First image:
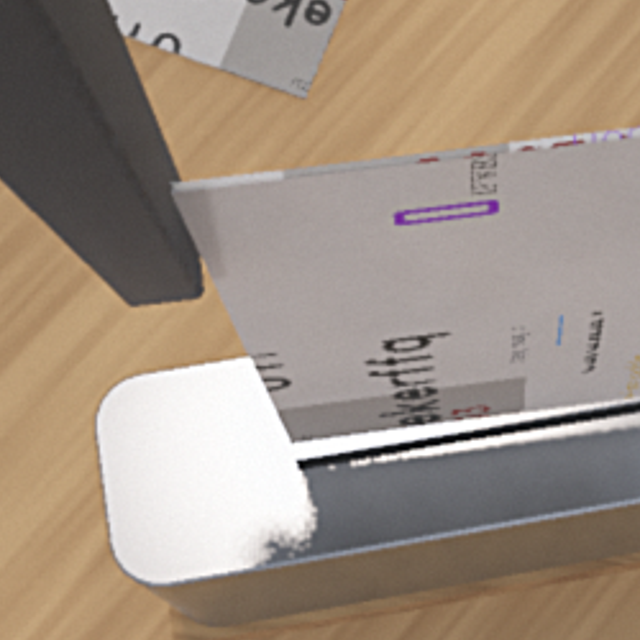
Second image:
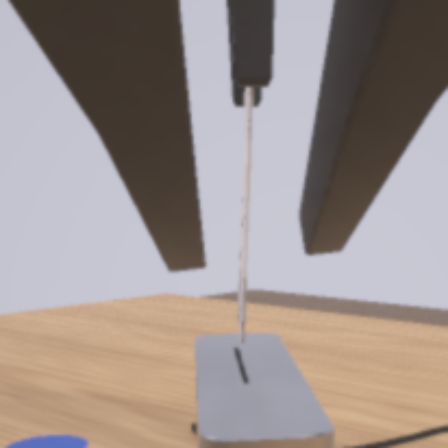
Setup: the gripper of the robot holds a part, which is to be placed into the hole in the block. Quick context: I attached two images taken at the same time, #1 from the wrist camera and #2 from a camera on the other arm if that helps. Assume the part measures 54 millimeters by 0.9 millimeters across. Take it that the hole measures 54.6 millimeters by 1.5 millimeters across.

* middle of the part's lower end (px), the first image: x=490, y=415
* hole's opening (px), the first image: x=490, y=432
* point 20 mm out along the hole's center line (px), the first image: x=494, y=400
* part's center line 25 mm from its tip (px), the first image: x=489, y=359
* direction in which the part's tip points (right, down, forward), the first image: [-0.06, 0.28, 0.96]
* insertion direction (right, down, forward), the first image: [-0.09, 0.23, 0.97]
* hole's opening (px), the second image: x=240, y=363
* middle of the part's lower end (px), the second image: x=240, y=329
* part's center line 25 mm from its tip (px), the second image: x=243, y=245
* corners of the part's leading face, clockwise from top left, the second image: x=237, y=318, x=240, y=318, x=244, y=342, x=241, y=342
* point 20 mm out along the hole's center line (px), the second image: x=239, y=297
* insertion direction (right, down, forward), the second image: [0.01, 0.99, 0.16]
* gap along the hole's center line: 10 mm
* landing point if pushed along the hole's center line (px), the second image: x=241, y=363
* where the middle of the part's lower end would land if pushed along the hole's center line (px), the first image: x=489, y=431
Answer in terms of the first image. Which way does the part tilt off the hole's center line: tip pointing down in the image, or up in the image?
down
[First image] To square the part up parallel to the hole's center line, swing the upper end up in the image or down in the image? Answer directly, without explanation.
down
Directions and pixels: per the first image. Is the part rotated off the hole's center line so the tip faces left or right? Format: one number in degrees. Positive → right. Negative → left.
2
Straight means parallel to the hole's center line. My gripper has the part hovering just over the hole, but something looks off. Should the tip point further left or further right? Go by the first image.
Further left.
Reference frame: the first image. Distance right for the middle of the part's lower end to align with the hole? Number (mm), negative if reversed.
0
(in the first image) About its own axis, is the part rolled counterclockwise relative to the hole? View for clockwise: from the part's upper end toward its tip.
no
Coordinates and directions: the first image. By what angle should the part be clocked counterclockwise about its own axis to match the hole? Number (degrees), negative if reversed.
2
